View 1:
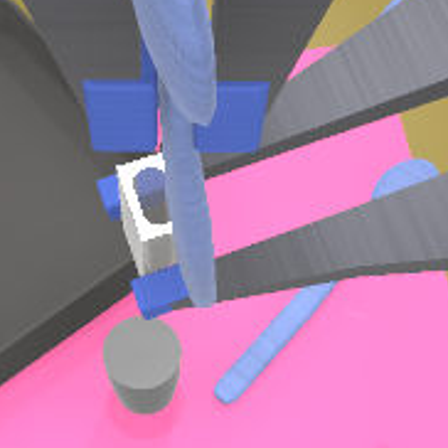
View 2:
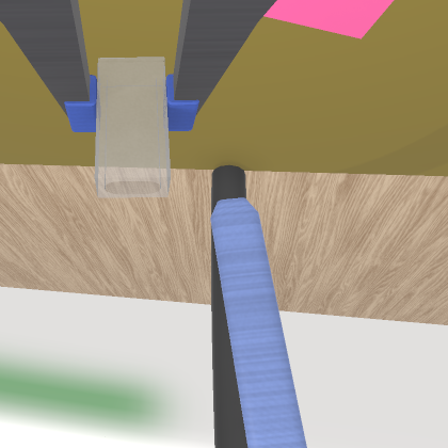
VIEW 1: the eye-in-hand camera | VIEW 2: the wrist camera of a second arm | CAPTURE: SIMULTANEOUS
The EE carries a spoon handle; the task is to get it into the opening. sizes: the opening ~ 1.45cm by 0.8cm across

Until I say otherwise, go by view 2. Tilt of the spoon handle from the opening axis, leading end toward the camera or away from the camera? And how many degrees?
Toward, 5°
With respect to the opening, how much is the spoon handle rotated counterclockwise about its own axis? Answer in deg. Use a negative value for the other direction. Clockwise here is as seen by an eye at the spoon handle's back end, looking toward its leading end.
1
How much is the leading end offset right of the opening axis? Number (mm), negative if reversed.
24.7
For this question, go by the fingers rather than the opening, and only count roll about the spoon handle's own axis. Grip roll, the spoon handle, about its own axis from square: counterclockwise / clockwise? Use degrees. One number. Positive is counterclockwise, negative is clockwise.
20
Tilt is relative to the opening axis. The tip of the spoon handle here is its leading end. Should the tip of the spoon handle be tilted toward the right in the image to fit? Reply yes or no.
yes
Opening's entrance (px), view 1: [155, 195]
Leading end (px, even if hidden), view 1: [198, 286]
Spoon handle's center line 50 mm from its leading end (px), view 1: [190, 223]
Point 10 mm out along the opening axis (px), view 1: [154, 177]
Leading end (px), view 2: [231, 200]
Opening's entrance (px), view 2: [132, 188]
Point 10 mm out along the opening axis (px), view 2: [133, 224]
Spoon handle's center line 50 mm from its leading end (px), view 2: [273, 427]
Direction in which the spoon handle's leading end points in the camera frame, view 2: [-0.09, -0.91, 0.41]
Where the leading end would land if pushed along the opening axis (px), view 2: [229, 184]
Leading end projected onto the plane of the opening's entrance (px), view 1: [198, 292]
